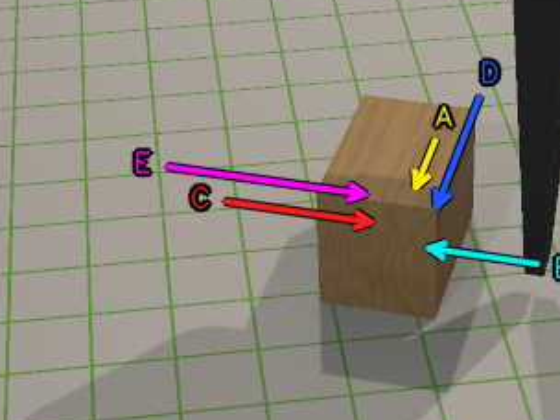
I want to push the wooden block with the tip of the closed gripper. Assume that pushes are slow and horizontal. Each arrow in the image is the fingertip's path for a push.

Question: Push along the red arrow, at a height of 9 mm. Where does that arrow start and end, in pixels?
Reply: From (226, 201) to (370, 222)

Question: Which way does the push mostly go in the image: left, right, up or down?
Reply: right

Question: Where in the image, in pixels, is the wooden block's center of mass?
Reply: (398, 204)

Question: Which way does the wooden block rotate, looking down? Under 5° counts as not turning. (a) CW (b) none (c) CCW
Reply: b
